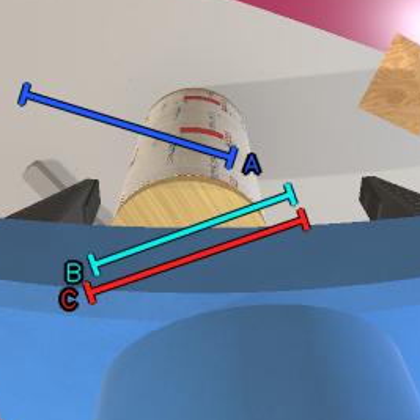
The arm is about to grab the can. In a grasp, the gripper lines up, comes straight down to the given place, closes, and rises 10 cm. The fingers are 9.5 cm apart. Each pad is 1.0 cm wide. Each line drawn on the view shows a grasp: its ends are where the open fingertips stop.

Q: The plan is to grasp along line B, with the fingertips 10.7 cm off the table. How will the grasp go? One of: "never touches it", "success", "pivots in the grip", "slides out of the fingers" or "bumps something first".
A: success
